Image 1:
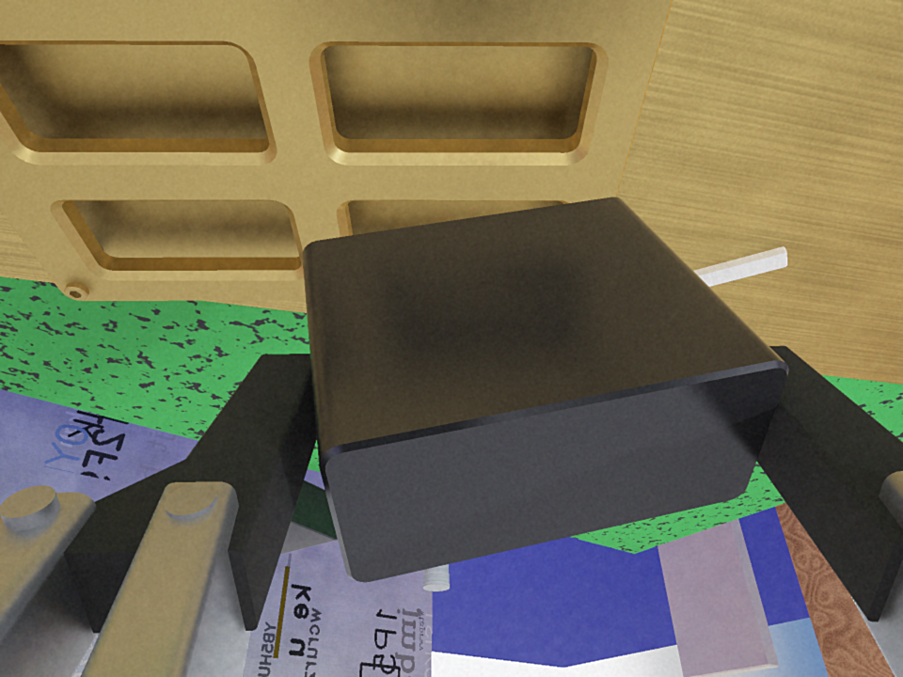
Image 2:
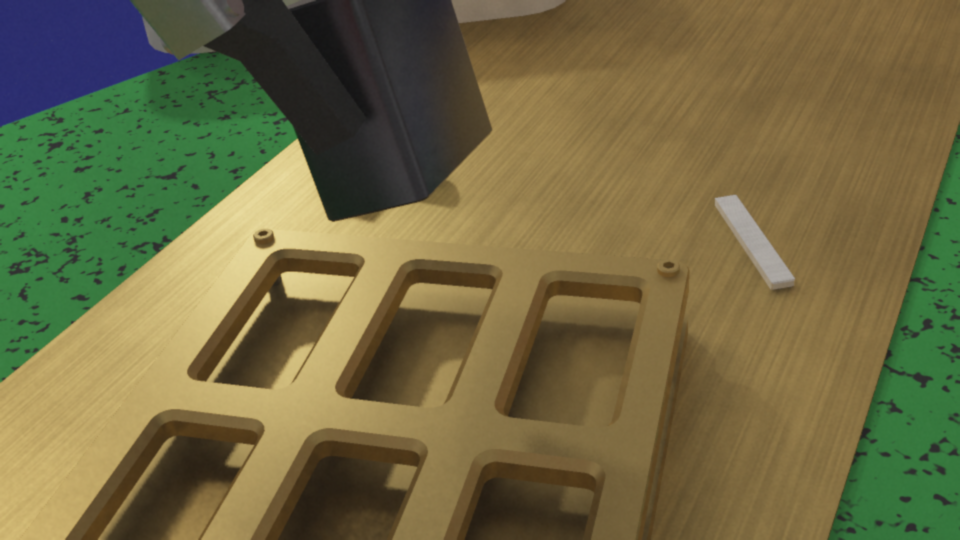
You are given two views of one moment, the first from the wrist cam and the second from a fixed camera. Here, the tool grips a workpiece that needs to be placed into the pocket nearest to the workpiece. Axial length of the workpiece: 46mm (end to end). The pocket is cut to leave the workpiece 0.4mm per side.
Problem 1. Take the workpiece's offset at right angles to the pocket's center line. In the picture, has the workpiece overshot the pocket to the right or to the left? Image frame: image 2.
It has overshot to the right.
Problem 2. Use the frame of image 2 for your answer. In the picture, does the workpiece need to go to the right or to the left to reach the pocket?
It needs to go to the left.
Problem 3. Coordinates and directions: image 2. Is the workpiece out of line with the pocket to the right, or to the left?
right
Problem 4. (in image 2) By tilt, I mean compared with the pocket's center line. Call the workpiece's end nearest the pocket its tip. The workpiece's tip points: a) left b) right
b
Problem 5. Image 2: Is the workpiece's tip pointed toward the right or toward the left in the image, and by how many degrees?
Toward the right, 11.0°
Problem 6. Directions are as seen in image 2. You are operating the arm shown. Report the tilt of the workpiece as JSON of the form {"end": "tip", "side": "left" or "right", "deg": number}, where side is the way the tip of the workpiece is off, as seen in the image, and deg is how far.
{"end": "tip", "side": "right", "deg": 11.0}
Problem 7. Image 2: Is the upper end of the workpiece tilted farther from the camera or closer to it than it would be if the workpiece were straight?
farther
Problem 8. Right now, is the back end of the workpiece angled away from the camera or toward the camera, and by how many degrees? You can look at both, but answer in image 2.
Away from the camera, 17.7 degrees
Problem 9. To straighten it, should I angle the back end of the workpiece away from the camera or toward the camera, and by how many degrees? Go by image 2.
Toward the camera, 17.7 degrees
